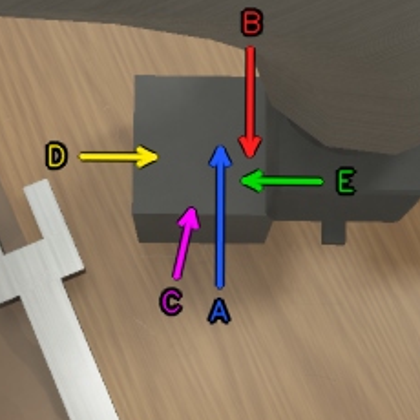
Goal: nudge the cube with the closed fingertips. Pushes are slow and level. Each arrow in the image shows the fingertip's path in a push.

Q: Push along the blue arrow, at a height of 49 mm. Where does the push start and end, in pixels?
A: From [219, 285] to [220, 149]

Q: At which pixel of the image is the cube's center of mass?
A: [203, 164]

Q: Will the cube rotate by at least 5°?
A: Yes
